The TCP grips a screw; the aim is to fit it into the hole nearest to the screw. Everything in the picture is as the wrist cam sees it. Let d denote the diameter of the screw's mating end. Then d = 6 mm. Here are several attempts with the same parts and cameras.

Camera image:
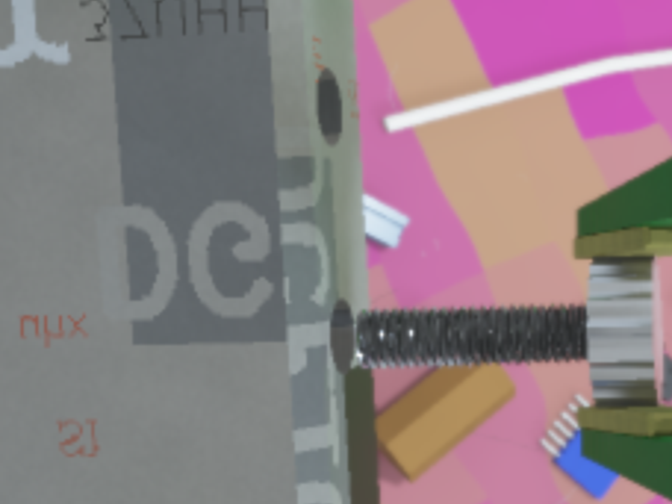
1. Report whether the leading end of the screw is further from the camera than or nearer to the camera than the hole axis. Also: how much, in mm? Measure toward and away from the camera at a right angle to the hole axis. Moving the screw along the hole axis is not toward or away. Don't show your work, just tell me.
Further, 0.3 mm

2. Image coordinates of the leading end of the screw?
(362, 338)

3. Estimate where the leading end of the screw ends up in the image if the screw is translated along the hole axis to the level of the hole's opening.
(343, 339)

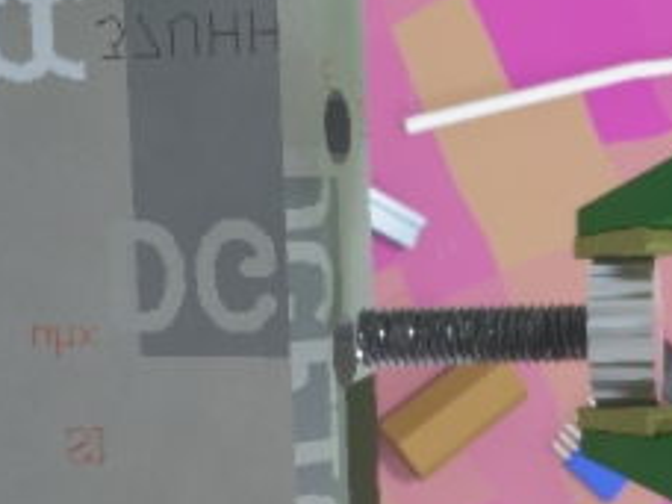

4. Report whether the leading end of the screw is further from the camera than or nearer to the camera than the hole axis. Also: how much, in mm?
Nearer, 2.0 mm

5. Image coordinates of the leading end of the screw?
(362, 337)

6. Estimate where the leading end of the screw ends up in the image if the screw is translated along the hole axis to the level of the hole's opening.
(338, 337)

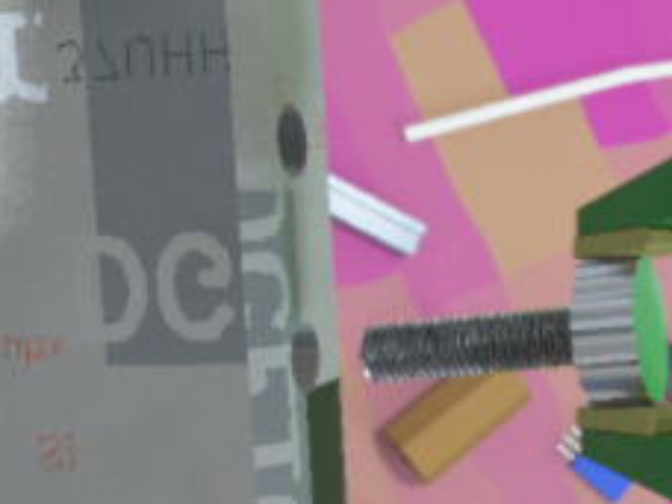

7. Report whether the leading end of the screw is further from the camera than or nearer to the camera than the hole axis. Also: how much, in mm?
Nearer, 1.9 mm

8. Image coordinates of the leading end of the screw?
(371, 354)

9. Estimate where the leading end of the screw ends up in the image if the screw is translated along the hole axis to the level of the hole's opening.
(298, 355)

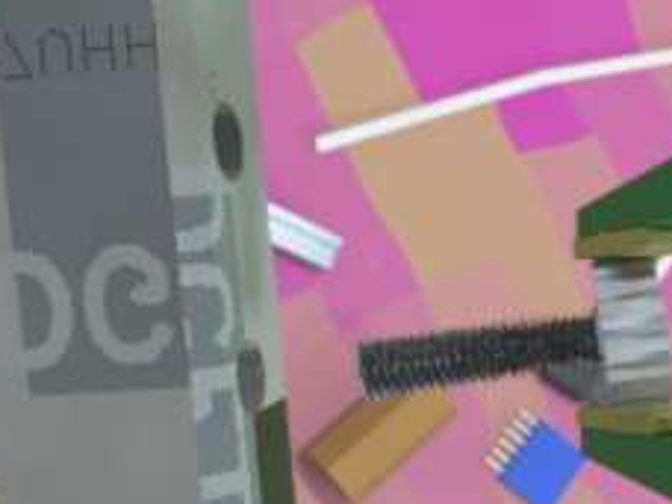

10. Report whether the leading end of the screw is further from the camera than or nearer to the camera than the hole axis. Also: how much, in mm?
Further, 1.2 mm

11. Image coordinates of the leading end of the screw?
(361, 371)

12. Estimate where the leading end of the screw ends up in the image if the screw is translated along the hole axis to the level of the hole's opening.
(256, 377)

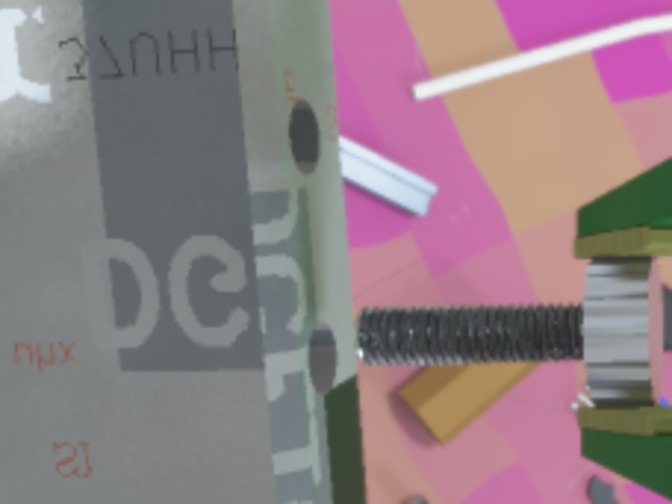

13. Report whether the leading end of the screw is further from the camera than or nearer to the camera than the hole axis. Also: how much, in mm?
Nearer, 2.1 mm

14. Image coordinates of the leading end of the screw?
(364, 336)

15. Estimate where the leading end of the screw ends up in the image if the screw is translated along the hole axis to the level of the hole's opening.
(314, 337)

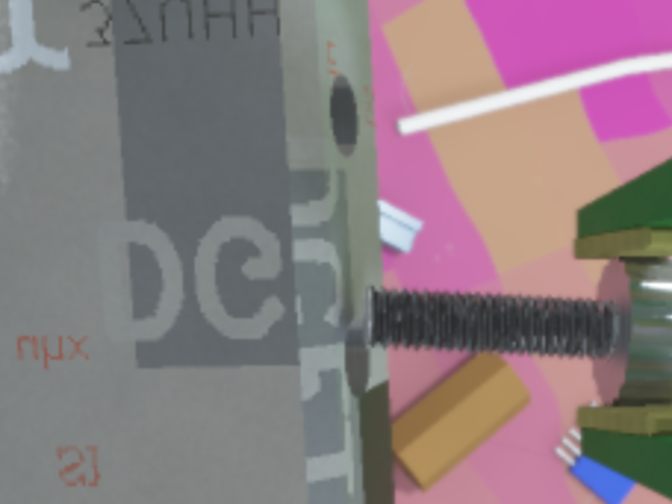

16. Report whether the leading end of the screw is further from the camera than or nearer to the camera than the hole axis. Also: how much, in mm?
Nearer, 2.5 mm

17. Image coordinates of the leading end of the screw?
(365, 316)

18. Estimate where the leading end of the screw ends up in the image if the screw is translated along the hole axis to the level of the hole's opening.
(348, 317)

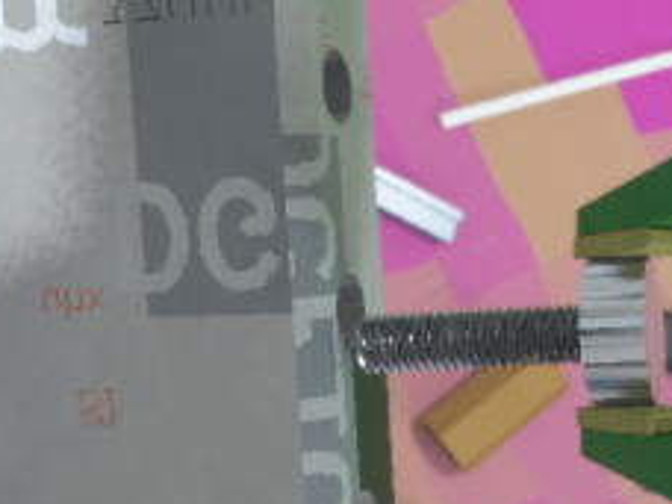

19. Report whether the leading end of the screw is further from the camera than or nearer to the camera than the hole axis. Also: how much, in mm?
Nearer, 0.7 mm

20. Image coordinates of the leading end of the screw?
(366, 344)

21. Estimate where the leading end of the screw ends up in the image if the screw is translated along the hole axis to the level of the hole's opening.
(349, 344)

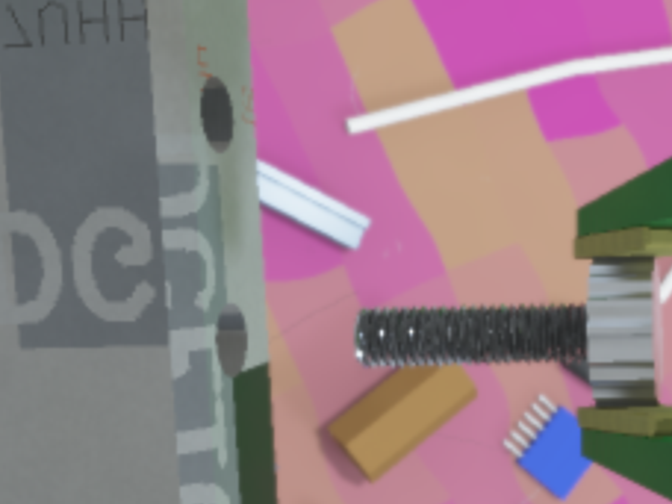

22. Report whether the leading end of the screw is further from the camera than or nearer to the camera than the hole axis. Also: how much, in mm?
0.0 mm

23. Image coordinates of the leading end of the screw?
(362, 337)

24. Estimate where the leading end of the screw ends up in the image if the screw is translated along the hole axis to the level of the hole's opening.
(232, 340)
